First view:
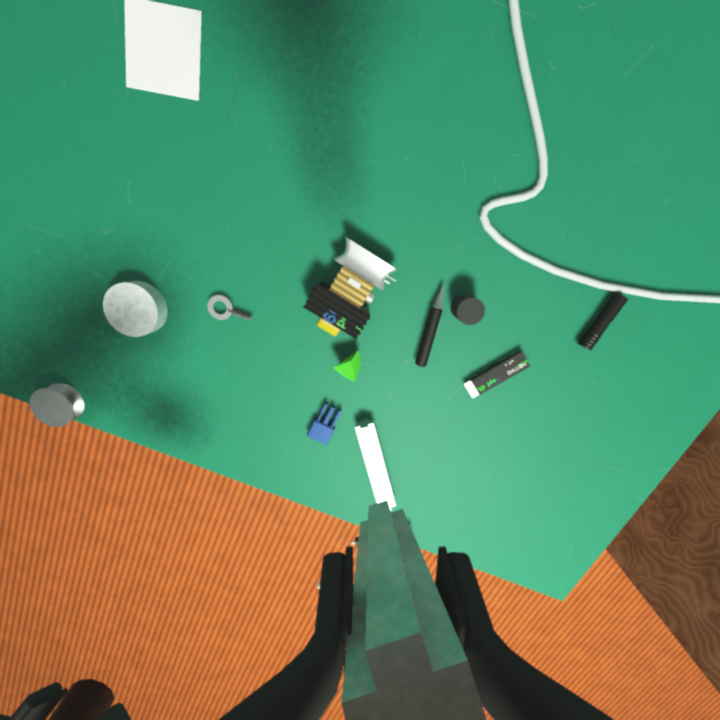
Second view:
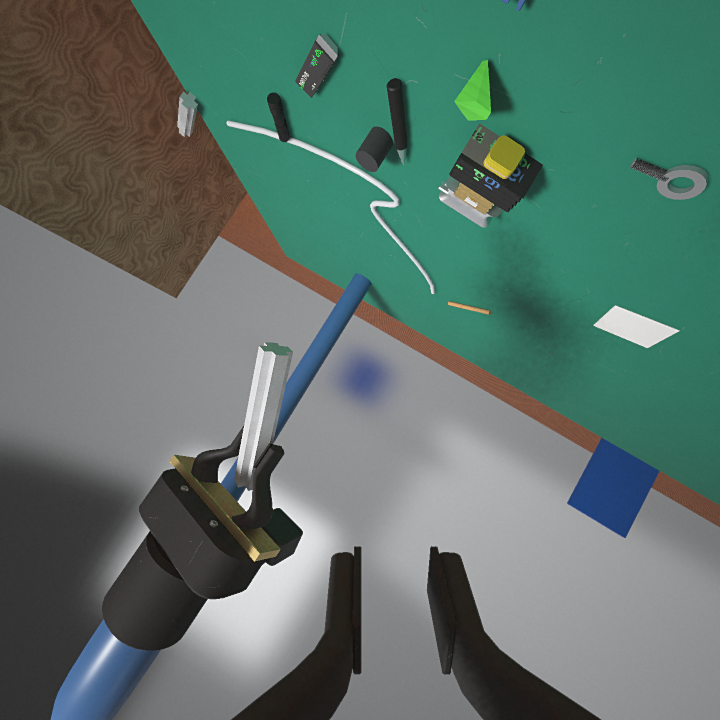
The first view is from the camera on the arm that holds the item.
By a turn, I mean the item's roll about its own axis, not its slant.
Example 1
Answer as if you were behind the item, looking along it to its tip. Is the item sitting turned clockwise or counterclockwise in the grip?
counterclockwise
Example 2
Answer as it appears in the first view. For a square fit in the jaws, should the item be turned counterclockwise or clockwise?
clockwise
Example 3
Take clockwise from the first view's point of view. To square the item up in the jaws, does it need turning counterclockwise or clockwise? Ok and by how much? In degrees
17° clockwise
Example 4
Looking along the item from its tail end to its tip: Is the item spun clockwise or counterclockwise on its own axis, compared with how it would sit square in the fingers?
counterclockwise
